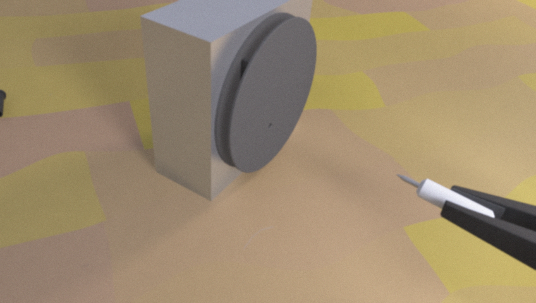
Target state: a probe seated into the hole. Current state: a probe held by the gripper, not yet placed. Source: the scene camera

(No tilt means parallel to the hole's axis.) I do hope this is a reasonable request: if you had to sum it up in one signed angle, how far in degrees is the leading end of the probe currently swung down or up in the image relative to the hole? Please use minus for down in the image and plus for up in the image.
+4°
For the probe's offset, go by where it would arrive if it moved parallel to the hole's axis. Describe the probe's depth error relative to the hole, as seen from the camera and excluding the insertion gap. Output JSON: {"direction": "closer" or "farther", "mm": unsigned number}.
{"direction": "closer", "mm": 8.8}
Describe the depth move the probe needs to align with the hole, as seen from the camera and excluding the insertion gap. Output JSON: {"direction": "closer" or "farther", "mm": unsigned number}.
{"direction": "farther", "mm": 8.8}
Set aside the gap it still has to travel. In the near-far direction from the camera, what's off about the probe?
It's too near the camera.
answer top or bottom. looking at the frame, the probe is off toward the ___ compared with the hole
top
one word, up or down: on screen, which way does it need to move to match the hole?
down
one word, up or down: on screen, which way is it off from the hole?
up
